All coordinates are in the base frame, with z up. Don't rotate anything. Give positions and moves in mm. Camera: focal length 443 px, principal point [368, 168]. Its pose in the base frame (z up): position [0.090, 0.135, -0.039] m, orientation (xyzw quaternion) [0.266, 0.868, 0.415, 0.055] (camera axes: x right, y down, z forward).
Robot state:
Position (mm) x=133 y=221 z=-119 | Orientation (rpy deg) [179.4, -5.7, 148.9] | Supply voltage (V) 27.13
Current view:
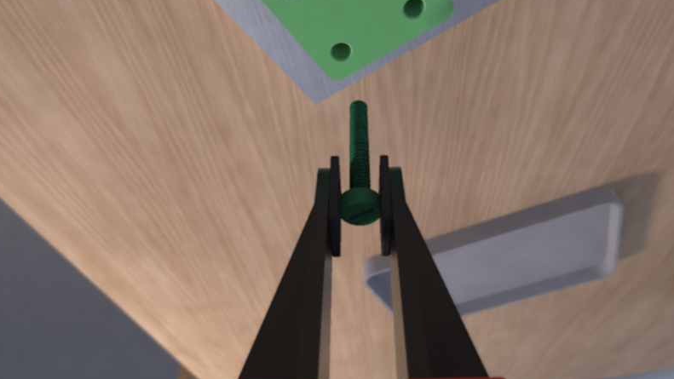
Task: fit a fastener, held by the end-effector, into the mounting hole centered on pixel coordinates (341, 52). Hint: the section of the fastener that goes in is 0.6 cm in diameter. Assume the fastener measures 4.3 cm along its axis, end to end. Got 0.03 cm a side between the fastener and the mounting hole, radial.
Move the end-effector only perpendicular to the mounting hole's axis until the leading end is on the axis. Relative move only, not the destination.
x=-2 y=-10 z=0
